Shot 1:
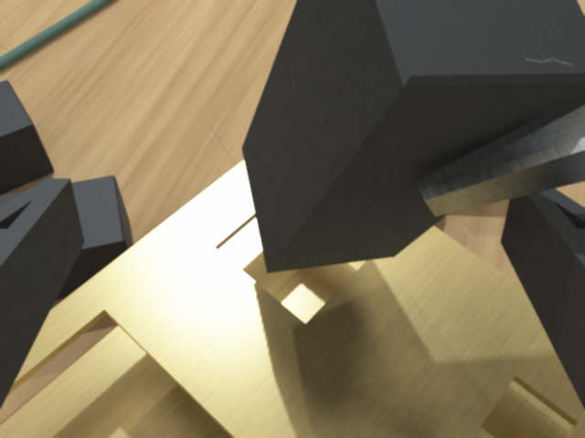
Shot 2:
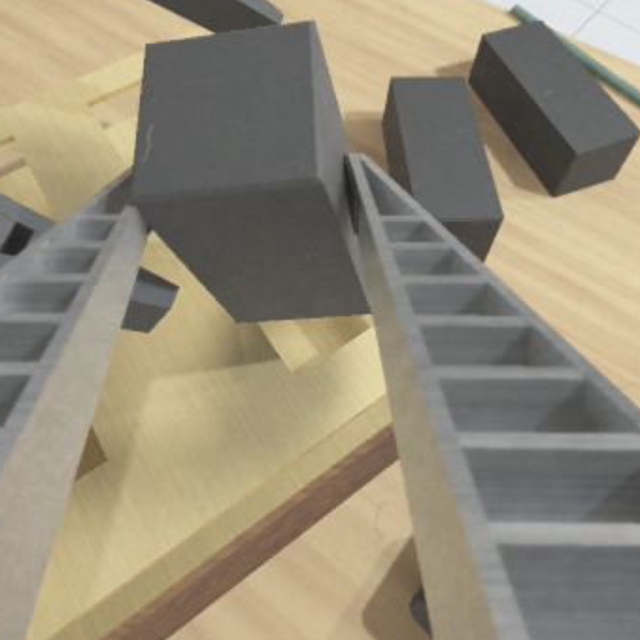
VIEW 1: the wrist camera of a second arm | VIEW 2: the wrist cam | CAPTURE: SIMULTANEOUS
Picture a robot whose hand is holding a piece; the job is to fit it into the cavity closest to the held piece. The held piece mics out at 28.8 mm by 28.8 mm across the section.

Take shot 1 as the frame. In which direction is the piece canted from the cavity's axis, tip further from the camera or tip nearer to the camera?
Further

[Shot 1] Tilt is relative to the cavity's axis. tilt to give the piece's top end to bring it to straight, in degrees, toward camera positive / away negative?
-9°
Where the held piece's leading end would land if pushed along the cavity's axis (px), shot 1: [309, 254]
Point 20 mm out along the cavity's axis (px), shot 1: [304, 197]

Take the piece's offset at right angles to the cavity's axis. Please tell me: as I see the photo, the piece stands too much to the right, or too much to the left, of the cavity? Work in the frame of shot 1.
Too much to the right

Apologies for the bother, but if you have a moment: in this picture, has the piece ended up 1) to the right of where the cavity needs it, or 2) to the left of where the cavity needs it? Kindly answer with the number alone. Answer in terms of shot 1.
1
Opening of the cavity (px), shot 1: [299, 245]

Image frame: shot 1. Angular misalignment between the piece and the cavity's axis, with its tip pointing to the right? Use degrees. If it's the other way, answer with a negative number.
-14

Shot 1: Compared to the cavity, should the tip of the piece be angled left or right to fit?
Right.

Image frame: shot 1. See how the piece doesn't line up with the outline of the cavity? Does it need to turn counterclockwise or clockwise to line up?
counterclockwise
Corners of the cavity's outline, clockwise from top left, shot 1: [214, 247], [294, 179], [383, 243], [305, 323]
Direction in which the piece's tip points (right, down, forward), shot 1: [-0.26, 0.39, 0.88]
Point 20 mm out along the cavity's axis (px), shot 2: [315, 249]
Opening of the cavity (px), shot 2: [310, 292]
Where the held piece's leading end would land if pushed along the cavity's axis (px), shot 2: [297, 298]
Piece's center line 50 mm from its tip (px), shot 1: [421, 58]
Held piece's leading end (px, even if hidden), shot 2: [301, 253]
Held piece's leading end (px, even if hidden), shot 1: [316, 203]
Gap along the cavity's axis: 21.1 mm

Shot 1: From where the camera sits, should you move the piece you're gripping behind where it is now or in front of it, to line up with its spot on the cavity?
Behind

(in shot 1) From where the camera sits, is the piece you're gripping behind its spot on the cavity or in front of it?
In front

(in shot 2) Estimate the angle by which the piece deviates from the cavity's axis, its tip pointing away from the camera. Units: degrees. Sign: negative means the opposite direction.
11

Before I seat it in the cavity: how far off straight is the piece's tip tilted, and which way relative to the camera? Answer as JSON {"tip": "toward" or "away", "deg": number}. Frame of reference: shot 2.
{"tip": "away", "deg": 11}
